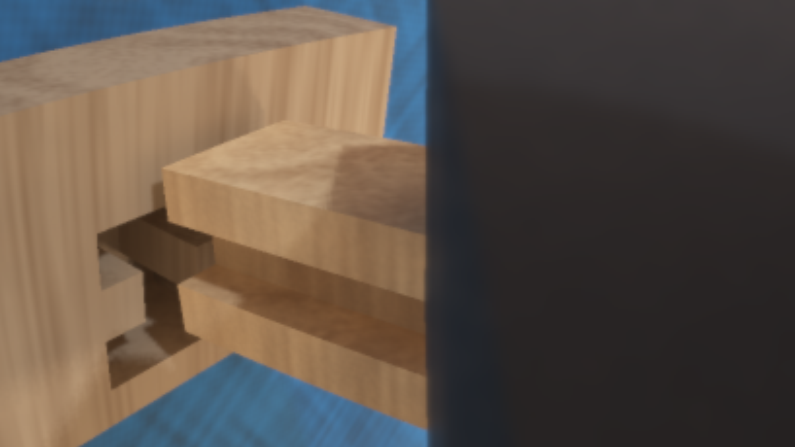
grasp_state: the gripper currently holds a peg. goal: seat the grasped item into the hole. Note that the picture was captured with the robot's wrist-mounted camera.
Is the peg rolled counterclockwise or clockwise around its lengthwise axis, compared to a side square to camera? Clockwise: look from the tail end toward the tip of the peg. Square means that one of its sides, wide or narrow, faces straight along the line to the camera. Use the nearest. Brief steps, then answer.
Across its tip, its midline runs from (222, 148) to (236, 287)
Square to the camera, that would run from (250, 148) to (208, 293)
So it's rolled about 32° counterclockwise
Answer: Counterclockwise
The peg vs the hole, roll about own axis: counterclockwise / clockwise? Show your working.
Across its tip, its midline runs from (222, 148) to (236, 287)
Matched to the hole, that would run from (224, 148) to (234, 288)
So it's rolled about 3° counterclockwise
Answer: Counterclockwise
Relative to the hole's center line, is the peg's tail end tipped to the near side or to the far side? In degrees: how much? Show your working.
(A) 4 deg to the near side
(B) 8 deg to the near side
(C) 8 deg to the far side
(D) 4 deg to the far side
Tip at (229, 220)
30 mm back along its center line: (402, 271)
If it were straight, that would be at (400, 297)
The difference has a component of 7.9 px to the near side
At about 3.47 px/mm, that's 7.9 / 3.47 = 2.3 mm
Its tail end leans asin(2.3 / 30) = 4° that way, so its tip points to the far side
Answer: A
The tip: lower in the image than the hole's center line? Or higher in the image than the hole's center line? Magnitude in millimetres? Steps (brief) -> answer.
Tip at (229, 220), hole at (170, 283)
Gap along the axis ≈ 3.8 mm
Pushed straight in, it lands at (211, 212)
Its miss has a component of 81.9 px toward the top of the picture
Scale that way ≈ 6.81 px/mm
Offset = 81.9 / 6.81 = 12.0 mm
Answer: 12.0 mm higher
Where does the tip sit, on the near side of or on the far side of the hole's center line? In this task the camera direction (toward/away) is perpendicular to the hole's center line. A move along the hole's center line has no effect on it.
Far side
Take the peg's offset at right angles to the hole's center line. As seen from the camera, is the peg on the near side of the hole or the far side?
far
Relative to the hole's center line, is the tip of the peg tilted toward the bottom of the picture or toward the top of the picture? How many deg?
6 deg down
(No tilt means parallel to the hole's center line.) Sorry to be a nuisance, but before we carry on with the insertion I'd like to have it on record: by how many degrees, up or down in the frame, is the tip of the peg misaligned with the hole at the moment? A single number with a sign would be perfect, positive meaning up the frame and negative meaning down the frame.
-6°
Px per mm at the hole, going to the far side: 4.4
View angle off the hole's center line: 49 deg
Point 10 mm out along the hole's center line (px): (218, 310)
